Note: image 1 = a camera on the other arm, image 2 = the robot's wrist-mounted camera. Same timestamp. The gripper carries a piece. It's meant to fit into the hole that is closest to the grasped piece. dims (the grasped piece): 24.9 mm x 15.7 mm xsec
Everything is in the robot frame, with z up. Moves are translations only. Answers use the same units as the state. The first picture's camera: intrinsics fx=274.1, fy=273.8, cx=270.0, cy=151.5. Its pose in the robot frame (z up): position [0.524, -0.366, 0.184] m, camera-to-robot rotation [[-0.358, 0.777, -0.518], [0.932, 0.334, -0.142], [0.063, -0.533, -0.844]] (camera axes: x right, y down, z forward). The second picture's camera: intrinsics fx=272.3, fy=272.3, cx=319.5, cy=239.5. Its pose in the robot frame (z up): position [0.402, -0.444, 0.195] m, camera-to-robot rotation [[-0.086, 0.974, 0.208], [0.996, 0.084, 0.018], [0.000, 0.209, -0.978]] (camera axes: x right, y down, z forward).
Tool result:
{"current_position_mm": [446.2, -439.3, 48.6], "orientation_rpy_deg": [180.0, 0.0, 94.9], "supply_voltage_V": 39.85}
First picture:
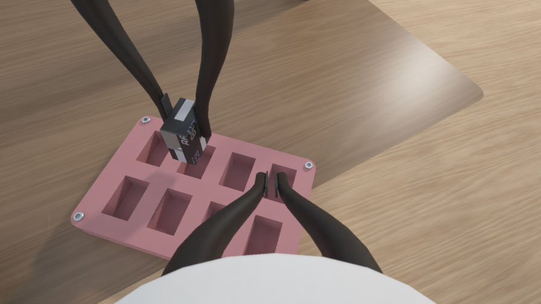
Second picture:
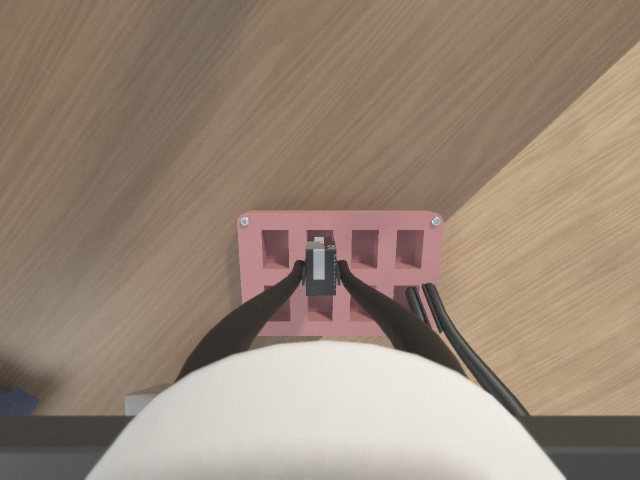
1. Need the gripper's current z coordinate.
48.6 mm
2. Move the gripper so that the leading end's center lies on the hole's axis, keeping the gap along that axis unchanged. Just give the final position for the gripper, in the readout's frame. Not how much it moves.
[446.0, -439.7, 48.6]
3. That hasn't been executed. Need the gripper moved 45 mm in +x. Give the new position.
[491.2, -439.3, 48.6]
